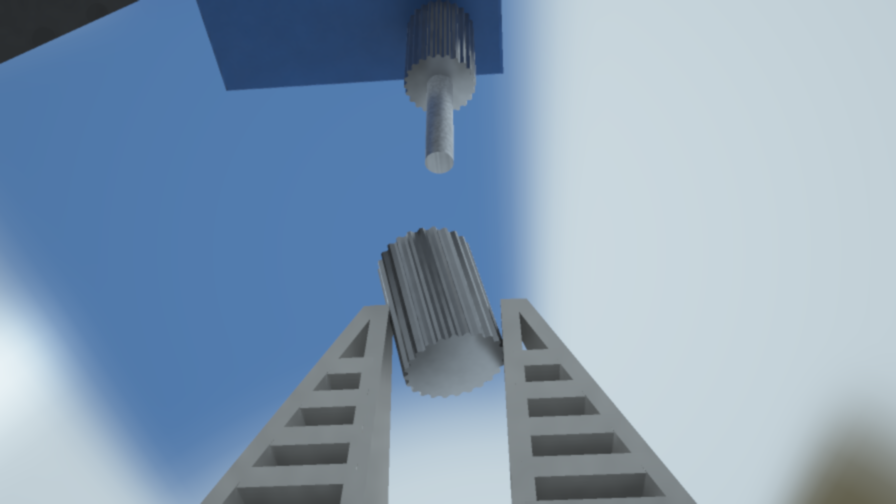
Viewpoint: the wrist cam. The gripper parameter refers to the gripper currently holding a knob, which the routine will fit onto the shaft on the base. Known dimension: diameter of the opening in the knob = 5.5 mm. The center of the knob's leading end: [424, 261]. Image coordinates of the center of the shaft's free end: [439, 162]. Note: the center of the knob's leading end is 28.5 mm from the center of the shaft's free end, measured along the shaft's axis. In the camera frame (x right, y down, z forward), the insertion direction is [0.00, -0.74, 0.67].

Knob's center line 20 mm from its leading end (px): [455, 366]
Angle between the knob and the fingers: 14°
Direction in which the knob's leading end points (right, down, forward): [-0.23, -0.71, 0.67]
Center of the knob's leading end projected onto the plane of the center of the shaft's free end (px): [427, 140]
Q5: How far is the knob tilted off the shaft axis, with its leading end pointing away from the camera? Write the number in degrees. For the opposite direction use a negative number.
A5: 1
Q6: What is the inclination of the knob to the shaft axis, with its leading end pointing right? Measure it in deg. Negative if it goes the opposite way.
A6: -13
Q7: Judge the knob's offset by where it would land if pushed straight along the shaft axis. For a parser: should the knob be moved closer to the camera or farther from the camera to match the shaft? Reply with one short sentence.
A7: It should be moved farther from the camera.
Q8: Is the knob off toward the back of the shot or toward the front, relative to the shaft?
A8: Toward the front
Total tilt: 13°
